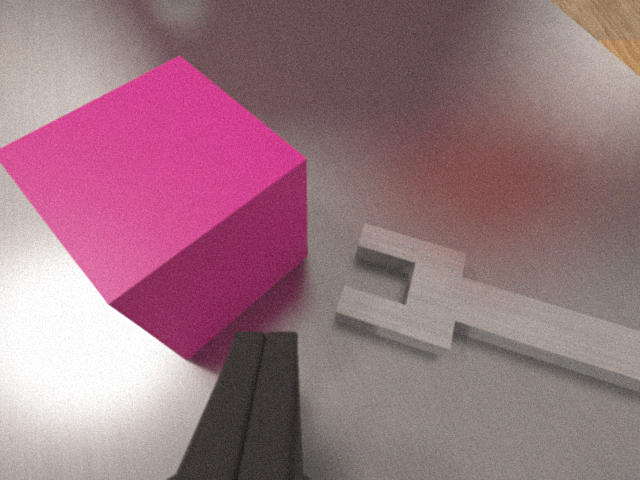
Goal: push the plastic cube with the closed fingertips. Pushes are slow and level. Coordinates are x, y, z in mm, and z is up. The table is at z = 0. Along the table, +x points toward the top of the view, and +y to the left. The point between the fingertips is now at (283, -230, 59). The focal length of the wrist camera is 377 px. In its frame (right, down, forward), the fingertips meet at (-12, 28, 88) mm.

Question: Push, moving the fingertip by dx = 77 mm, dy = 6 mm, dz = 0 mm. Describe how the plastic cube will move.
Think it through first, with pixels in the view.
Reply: The push goes from (267, 358) to (265, 120).
In the view, it goes mostly up.
The center of mass is at (183, 215). Projected to the push's height, it's at (156, 166).
The push's line passes right of the center of mass.
Pushing up, right of the center of mass, turns it counterclockwise.
Answer: It slides, and turns counterclockwise by about 35° (seen from above).

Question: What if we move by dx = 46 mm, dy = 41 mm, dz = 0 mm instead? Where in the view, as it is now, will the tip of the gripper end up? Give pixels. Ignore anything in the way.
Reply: (137, 194)

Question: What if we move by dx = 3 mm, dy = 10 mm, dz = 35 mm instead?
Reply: (185, 290)

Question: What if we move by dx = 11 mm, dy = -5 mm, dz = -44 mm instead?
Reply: (297, 353)
